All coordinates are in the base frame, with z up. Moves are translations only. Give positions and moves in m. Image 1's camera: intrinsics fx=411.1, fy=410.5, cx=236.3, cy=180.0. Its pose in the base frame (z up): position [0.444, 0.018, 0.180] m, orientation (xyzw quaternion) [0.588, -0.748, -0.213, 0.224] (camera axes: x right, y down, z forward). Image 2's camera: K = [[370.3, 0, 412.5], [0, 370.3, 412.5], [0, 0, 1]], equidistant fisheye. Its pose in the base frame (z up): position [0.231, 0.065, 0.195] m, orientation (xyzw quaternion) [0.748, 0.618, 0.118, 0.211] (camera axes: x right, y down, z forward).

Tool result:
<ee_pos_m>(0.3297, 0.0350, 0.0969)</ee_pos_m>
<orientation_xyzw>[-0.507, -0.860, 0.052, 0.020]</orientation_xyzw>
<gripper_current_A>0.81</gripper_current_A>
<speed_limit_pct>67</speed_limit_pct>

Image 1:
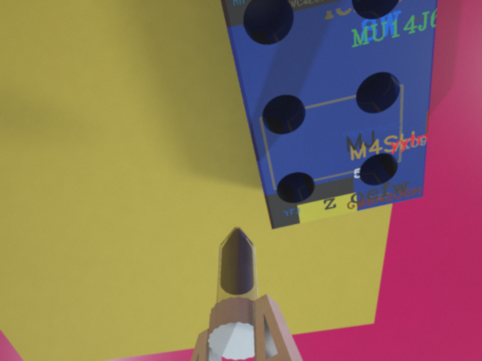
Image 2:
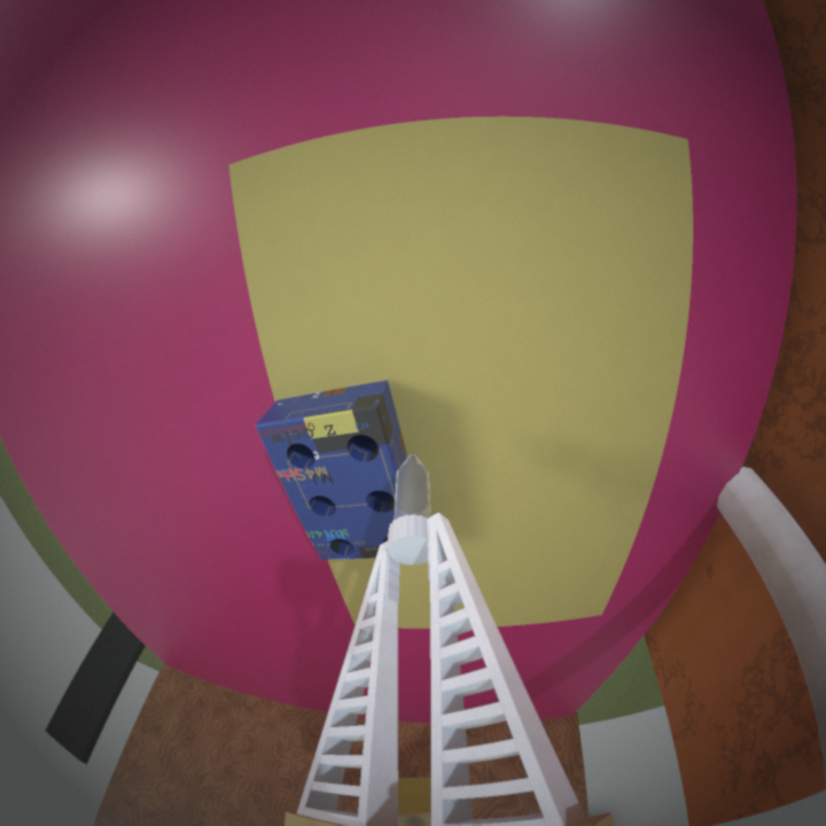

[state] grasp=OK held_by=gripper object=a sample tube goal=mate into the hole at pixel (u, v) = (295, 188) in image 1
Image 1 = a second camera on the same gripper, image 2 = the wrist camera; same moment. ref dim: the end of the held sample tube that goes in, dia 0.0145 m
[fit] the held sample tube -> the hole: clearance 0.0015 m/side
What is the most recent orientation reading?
[-0.507, -0.860, 0.052, 0.020]
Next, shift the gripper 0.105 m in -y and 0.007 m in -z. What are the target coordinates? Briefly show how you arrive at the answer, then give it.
Now at (0.3297, 0.0350, 0.0969)
Move by (0.0000, -0.1050, -0.0070)
x: 0.3297 + 0.0000 = 0.3297
y: 0.0350 - 0.1050 = -0.0700
z: 0.0969 - 0.0070 = 0.0899
Final answer: (0.3297, -0.0700, 0.0899)
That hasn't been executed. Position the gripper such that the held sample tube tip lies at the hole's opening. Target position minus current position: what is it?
(0.0018, -0.0291, -0.0169)
